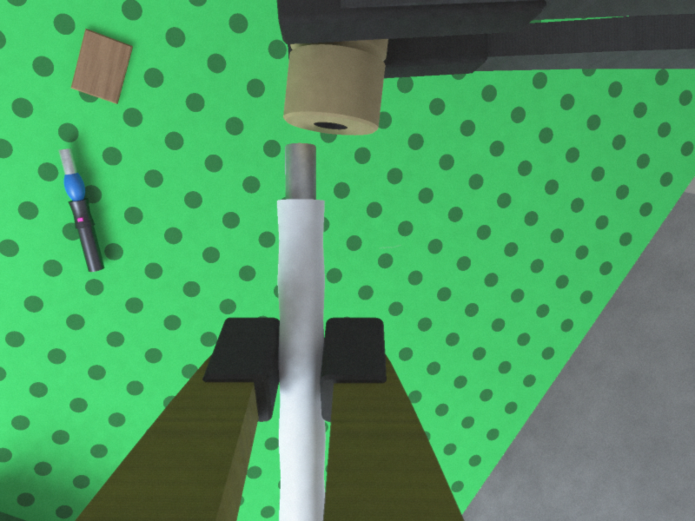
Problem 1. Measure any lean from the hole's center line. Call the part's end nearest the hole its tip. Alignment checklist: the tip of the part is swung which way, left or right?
left
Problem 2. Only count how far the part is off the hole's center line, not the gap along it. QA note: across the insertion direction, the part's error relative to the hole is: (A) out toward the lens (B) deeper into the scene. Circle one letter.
B
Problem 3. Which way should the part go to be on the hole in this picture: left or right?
right
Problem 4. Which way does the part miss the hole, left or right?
left
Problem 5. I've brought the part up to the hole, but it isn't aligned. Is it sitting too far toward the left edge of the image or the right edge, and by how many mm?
The left edge, 4.3 mm
